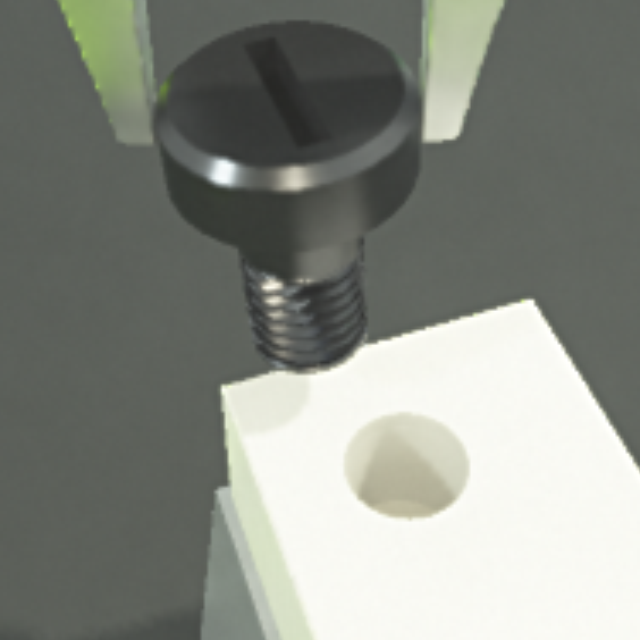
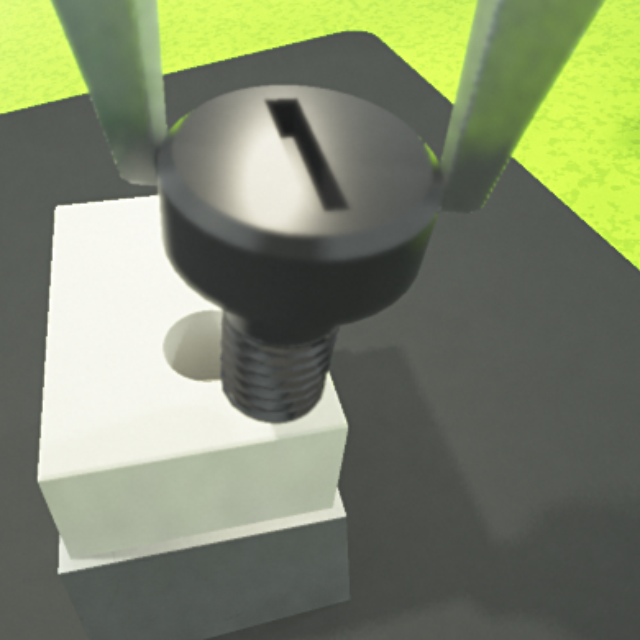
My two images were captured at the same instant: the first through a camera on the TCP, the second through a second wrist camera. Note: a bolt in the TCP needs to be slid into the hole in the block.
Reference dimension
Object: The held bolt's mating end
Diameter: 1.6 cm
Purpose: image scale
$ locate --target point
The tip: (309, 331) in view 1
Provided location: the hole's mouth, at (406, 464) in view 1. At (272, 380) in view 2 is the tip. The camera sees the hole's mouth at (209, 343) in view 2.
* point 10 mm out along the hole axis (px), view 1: (409, 417)
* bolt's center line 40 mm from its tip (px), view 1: (286, 96)
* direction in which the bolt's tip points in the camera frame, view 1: [0.05, 0.76, 0.64]
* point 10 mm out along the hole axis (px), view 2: (207, 304)
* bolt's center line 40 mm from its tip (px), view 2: (301, 157)
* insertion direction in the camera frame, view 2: [-0.02, 0.76, 0.65]
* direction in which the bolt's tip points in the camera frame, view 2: [-0.07, 0.73, 0.68]
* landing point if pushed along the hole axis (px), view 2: (270, 419)
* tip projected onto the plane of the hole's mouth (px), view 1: (310, 380)
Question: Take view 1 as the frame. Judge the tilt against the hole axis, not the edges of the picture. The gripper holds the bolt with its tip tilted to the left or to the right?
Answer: The tip is tilted to the right.
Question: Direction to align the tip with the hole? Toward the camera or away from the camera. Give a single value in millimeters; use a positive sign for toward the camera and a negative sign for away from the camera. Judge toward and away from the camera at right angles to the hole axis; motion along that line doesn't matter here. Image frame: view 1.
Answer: +13.6
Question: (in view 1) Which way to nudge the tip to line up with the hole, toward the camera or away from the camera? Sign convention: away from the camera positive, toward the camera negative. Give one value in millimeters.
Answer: -13.6
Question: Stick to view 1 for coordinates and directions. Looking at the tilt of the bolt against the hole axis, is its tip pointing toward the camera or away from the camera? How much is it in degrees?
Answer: toward, 1.2°
